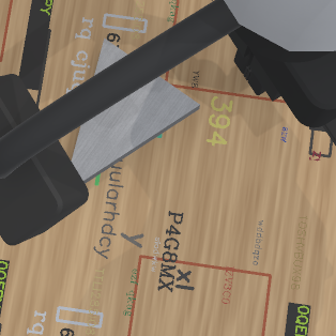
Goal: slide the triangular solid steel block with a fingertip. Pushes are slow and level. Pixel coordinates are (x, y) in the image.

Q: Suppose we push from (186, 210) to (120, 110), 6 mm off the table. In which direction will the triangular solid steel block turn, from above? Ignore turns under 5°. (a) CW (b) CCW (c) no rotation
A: c
